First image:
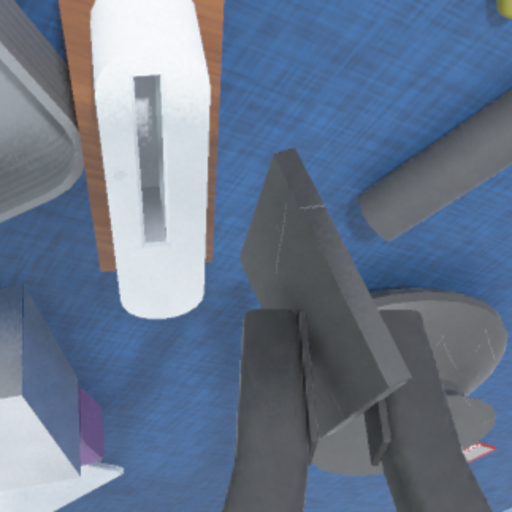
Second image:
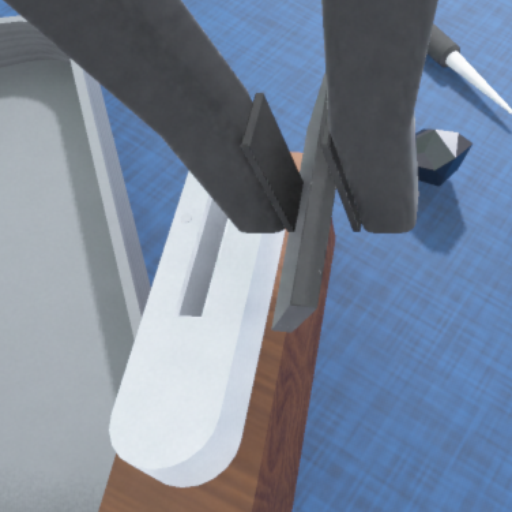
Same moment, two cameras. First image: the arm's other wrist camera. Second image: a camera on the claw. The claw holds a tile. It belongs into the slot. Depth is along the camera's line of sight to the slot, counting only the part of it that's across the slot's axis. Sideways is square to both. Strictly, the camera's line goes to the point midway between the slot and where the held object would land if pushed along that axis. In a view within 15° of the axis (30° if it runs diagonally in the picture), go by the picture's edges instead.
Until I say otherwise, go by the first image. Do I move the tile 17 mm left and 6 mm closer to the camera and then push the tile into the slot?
No. Tilt the tile's rear end 13.3° left and 17.1° closer to the camera, pivoting on its leading end. Then make that move, and guide it straight in.
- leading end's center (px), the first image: [262, 209]
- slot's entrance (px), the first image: [152, 171]
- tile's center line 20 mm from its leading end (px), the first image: [313, 316]
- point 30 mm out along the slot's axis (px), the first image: [170, 324]
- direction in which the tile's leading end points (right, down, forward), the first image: [-0.38, -0.87, 0.32]
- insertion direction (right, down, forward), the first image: [-0.13, -0.80, 0.59]
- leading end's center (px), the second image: [299, 226]
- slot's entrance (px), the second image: [215, 220]
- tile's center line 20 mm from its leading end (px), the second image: [312, 197]
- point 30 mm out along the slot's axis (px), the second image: [169, 124]
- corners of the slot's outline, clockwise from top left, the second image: [228, 139], [247, 140], [200, 315], [177, 314]
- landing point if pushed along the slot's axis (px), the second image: [304, 243]
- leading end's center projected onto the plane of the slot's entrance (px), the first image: [255, 179]
